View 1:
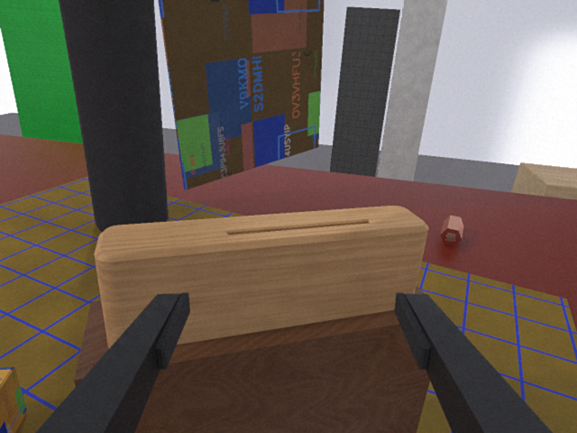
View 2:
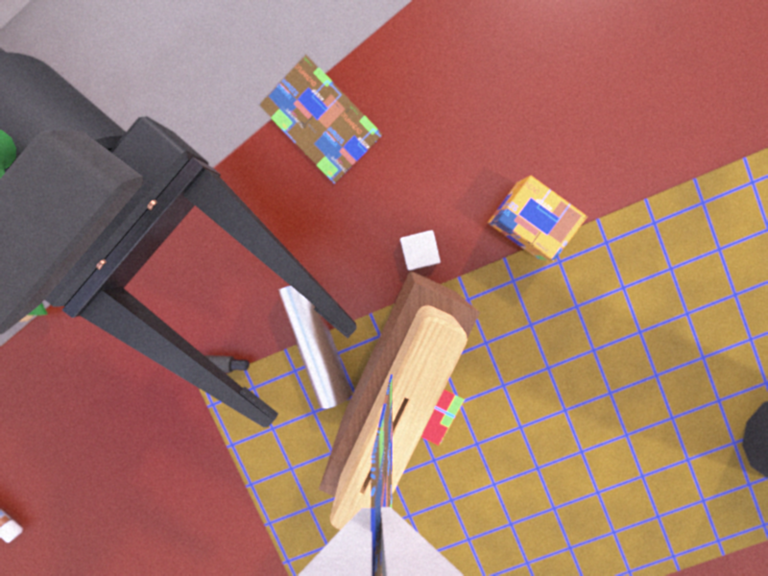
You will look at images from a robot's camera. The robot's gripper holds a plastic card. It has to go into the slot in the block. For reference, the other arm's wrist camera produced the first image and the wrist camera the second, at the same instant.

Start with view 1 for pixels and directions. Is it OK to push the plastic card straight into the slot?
No. Tilt the plastic card's back end 3° right and 5° farther from the camera, pivoting on its tip. Roll it 25° clockwise, as seen from its back end. Shift the plastic card 16.3 mm right and 8.9 mm farther from the camera. Then guide it straight in.
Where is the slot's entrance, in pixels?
[302, 226]
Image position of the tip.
[259, 166]
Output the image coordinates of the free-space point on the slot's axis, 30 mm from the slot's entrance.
[309, 147]
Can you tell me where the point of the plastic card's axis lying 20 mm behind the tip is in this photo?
[257, 104]
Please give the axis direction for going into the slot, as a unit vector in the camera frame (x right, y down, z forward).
[-0.06, 0.92, 0.40]
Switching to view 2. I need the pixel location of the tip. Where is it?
[391, 436]
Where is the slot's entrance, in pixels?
[383, 447]
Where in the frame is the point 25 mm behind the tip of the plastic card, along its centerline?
[388, 460]
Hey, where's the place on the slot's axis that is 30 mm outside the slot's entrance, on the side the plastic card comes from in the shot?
[381, 481]
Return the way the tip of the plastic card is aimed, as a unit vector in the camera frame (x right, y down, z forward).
[0.07, 0.00, 1.00]
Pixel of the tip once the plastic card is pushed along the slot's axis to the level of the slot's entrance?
[392, 412]
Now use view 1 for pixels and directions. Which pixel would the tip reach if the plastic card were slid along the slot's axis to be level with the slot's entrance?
[257, 234]
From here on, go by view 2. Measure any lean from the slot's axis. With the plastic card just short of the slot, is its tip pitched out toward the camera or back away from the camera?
Back away from the camera
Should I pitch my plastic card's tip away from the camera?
No.
